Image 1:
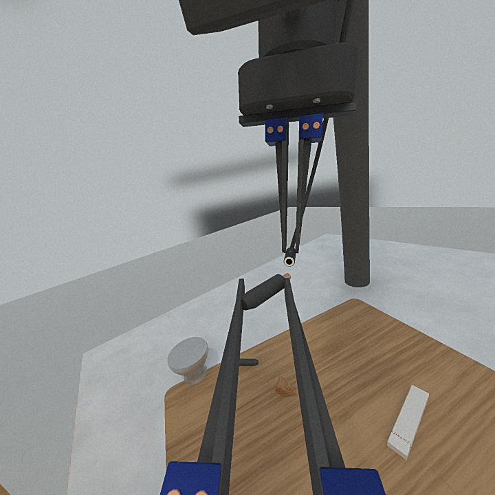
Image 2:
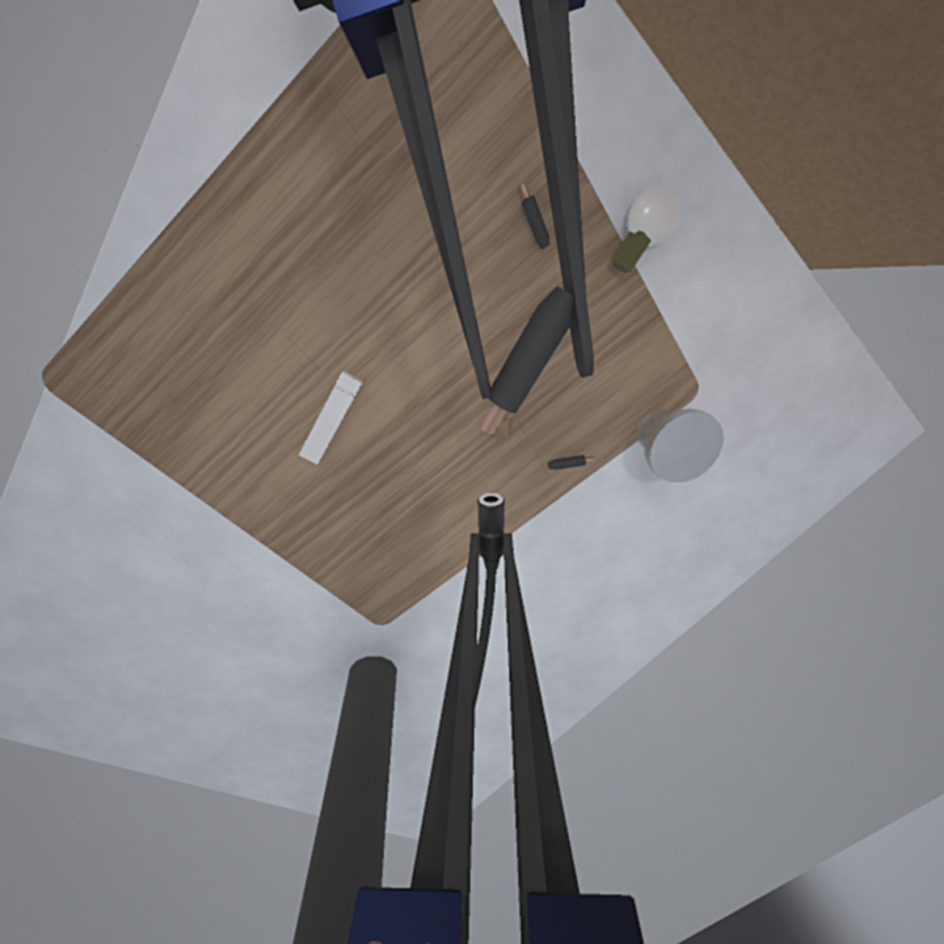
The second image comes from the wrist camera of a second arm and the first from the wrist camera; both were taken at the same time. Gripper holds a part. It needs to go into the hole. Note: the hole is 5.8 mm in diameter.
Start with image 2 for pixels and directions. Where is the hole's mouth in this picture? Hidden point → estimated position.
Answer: x=491, y=499

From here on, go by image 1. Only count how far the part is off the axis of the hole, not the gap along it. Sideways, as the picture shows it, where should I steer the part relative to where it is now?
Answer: Further left

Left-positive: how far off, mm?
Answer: -2 mm

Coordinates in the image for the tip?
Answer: x=288, y=275

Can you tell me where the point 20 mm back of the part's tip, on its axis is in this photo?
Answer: x=272, y=286

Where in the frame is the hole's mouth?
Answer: x=289, y=261

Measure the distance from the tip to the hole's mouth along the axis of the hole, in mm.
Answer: 27 mm

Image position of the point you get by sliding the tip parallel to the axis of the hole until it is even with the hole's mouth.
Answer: x=291, y=261

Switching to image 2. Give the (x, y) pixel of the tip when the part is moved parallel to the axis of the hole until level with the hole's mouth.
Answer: x=486, y=499

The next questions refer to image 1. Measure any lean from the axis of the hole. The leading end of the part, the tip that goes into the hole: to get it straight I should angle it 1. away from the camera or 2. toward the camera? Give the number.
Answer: 1

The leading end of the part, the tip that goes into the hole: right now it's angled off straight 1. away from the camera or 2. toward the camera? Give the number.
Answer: 2

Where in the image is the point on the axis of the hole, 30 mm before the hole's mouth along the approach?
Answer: x=286, y=277

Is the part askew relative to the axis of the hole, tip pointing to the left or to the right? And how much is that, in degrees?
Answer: right, 30°

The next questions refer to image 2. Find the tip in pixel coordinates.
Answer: x=485, y=430

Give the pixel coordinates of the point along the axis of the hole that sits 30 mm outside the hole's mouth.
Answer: x=490, y=422

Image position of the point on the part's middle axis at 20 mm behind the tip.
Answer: x=515, y=379

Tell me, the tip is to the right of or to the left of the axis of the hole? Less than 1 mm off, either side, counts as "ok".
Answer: left
